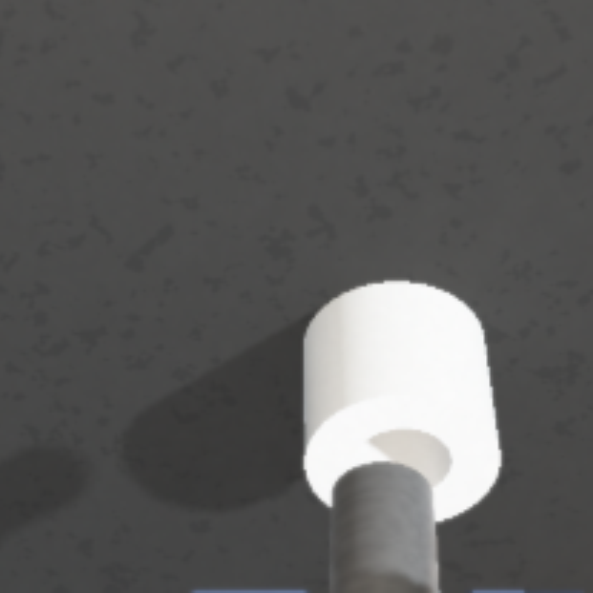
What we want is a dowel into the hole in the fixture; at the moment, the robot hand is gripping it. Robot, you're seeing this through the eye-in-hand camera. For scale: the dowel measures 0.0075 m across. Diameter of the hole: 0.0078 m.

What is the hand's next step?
Tilt the dowel's rear end 2 degrees away from the camera, pivoting on its tip. Move the dowel 2 mm right and 7 mm away from the camera. Then slide it straight in.
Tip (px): (382, 497)
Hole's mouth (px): (402, 462)
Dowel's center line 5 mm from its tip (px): (383, 554)
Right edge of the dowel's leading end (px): (433, 496)
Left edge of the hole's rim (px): (352, 465)
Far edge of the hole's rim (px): (404, 495)
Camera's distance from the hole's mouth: 14.6 cm
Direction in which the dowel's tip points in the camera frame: [0.05, -0.50, 0.87]
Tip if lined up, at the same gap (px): (409, 558)
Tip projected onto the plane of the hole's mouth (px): (376, 403)
